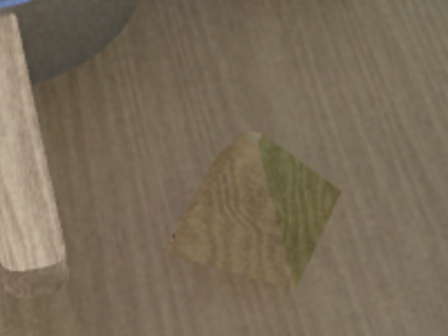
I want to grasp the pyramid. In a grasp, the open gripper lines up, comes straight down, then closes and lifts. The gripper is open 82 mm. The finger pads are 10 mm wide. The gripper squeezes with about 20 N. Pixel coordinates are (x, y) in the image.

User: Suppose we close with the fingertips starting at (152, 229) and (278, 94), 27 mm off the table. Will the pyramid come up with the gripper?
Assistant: No
